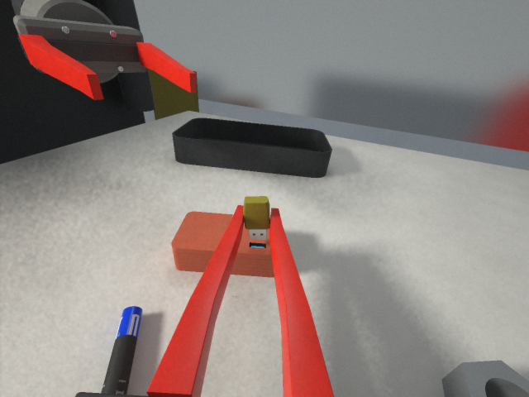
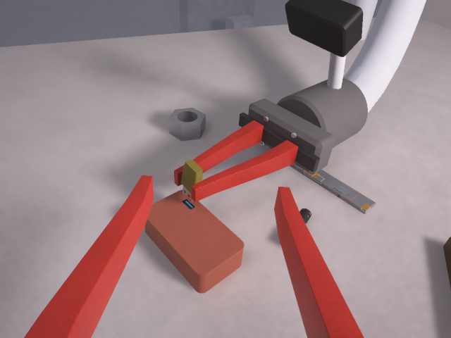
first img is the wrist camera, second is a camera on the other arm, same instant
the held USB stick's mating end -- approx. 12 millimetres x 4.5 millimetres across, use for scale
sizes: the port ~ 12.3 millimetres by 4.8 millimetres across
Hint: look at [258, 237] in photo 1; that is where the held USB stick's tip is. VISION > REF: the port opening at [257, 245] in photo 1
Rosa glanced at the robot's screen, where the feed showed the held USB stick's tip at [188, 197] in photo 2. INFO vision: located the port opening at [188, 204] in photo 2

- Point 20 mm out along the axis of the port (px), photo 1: [259, 223]
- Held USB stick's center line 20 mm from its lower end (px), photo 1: [257, 216]
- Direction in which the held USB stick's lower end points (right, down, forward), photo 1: [0.03, 0.79, 0.61]
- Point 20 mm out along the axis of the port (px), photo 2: [188, 186]
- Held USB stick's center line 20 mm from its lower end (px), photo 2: [191, 179]
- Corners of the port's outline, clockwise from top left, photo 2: [181, 201], [186, 198], [195, 207], [190, 209]
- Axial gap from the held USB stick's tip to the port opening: 7.5 mm
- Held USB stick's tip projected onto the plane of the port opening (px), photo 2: [188, 204]
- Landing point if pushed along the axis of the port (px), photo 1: [257, 245]
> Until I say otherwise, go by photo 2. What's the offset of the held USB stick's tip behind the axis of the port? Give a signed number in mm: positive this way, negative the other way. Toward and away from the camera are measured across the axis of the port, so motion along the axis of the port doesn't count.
0.0
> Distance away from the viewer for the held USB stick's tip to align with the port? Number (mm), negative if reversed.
0.0
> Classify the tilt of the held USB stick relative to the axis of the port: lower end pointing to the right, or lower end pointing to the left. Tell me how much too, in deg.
8.0 degrees left
